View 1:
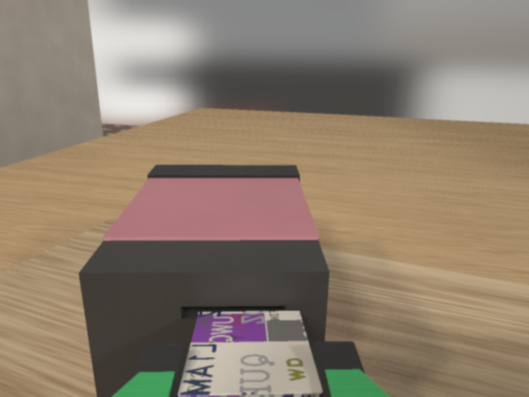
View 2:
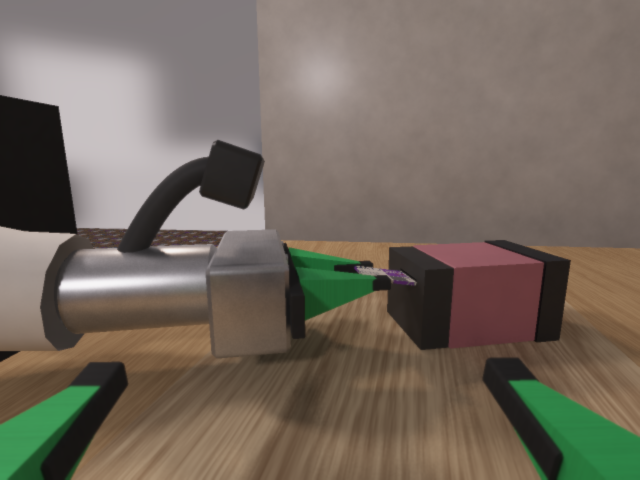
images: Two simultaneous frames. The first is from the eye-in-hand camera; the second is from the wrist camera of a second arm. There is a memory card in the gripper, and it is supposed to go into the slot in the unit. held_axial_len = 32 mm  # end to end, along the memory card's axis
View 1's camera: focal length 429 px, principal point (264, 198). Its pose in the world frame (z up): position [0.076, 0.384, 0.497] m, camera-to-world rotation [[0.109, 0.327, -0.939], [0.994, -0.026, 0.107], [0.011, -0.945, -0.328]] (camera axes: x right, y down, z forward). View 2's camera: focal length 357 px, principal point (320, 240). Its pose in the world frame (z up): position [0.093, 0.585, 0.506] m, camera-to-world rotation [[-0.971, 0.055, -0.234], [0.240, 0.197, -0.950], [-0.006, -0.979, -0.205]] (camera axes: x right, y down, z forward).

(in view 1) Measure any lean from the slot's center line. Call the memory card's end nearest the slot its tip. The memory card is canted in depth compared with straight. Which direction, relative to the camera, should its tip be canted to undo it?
Toward the camera

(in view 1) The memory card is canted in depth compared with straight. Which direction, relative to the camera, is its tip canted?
Away from the camera

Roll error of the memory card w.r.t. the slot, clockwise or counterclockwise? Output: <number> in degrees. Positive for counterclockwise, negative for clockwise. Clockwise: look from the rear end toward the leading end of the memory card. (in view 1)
0.0

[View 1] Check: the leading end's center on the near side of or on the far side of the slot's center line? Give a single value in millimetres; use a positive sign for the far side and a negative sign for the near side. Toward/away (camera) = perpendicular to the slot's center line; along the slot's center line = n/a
-0.4
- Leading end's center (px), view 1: (249, 315)
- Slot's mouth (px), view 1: (233, 312)
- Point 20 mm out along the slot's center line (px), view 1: (229, 370)
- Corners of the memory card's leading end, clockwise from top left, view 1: (198, 311), (299, 310), (299, 318), (199, 320)
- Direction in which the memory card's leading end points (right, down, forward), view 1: [-0.04, -0.17, 0.99]
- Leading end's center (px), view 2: (408, 277)
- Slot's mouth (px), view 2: (408, 276)
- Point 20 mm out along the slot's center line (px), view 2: (378, 278)
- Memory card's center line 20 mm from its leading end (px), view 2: (378, 274)
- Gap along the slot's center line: 1.7 mm
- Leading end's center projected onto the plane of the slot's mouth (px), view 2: (410, 277)
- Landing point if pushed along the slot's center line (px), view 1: (249, 311)
